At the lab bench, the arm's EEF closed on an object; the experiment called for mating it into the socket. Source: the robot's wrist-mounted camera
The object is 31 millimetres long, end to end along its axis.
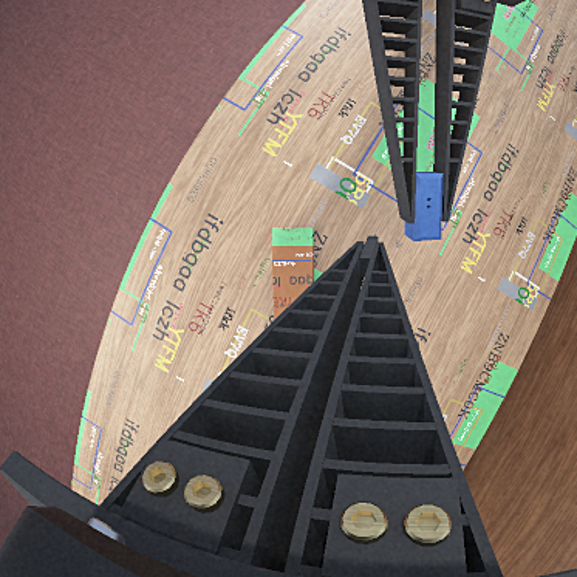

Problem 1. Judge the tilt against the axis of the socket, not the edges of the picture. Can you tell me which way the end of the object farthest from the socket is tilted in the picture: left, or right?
Left
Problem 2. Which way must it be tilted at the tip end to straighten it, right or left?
left
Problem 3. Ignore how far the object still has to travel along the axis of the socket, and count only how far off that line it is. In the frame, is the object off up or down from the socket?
down
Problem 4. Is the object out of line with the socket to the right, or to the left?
left
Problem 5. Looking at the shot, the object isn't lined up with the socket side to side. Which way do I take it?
Right
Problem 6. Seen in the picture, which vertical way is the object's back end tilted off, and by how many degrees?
Down, 5°
